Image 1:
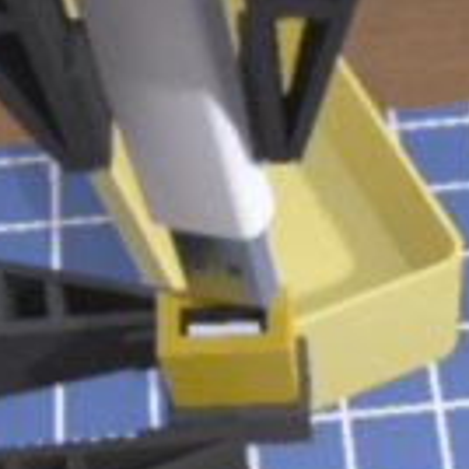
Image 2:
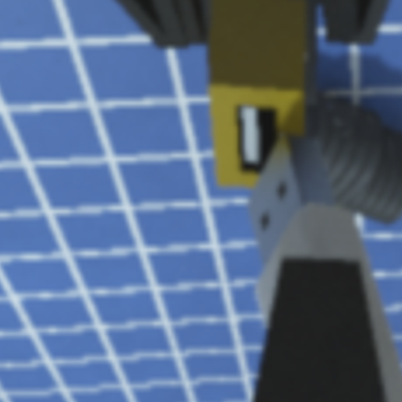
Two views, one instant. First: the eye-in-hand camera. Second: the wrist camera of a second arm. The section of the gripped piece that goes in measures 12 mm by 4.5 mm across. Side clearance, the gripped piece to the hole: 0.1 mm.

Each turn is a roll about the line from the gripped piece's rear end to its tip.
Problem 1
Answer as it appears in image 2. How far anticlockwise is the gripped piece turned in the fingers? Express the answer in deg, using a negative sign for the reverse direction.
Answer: -24

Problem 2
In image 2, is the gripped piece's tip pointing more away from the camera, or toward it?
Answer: away

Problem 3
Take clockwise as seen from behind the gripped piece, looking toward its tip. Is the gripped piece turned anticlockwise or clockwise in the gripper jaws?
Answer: clockwise

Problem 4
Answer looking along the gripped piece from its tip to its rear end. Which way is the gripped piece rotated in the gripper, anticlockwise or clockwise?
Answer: anticlockwise

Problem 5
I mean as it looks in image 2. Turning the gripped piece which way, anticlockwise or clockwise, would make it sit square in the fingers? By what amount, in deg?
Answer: anticlockwise, 24°

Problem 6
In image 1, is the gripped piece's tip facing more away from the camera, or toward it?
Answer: away
